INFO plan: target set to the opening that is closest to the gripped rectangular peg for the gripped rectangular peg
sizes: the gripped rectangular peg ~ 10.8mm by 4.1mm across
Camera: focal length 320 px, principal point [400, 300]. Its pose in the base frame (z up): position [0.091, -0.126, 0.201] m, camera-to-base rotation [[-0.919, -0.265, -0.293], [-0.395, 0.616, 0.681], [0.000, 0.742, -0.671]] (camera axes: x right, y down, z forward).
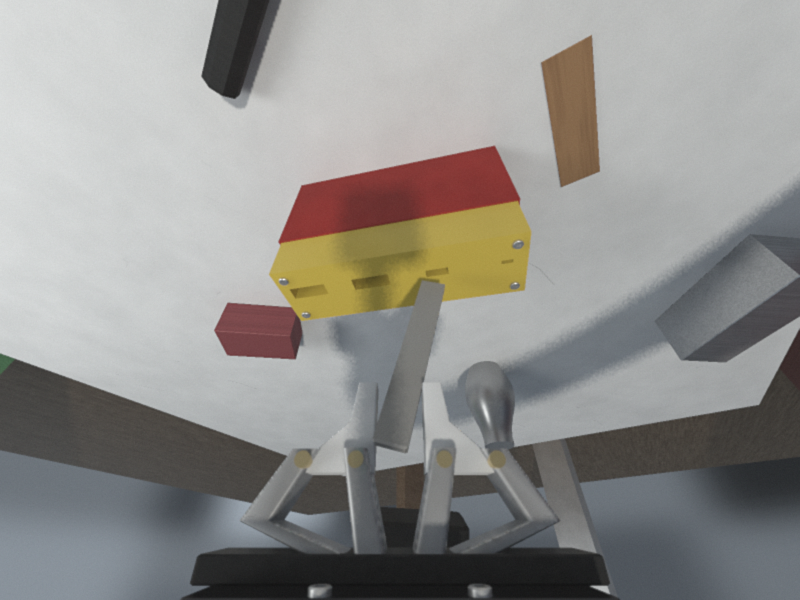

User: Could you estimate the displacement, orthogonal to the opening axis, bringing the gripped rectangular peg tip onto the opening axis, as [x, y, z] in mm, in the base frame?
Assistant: [-2.7, 0.0, 0.0]
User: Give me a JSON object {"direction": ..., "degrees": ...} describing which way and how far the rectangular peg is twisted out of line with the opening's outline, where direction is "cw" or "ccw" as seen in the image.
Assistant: {"direction": "cw", "degrees": 12}
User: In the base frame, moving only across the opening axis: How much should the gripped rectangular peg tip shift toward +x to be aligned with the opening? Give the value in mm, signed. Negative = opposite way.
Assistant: -2.7
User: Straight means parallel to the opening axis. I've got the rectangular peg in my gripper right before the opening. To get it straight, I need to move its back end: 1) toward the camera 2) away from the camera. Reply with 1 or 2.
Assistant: 2
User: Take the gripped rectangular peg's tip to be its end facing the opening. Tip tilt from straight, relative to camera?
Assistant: 7° away from the camera.
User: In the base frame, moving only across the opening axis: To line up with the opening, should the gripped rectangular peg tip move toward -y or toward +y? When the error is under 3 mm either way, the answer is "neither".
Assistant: neither
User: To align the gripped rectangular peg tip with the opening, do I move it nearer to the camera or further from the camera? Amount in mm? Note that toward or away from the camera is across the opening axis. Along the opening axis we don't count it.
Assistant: 1.4 mm further
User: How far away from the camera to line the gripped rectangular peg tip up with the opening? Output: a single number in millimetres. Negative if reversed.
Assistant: 1.4
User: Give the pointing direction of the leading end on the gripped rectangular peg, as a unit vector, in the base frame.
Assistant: [-0.26, -0.02, -0.97]
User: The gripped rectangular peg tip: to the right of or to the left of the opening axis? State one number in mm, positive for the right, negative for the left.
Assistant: -2.3
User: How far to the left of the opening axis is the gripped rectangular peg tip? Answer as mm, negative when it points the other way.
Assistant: 2.3
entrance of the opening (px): [437, 272]
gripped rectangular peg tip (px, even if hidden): [433, 284]
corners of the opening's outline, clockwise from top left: [425, 270], [447, 267], [448, 273], [426, 277]
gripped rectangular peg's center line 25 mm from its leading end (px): [423, 322]
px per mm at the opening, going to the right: 2.1
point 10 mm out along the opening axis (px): [438, 286]
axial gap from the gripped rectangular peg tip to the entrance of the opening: 9.6 mm
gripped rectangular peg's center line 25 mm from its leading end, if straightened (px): [437, 327]
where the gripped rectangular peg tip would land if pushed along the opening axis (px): [432, 270]
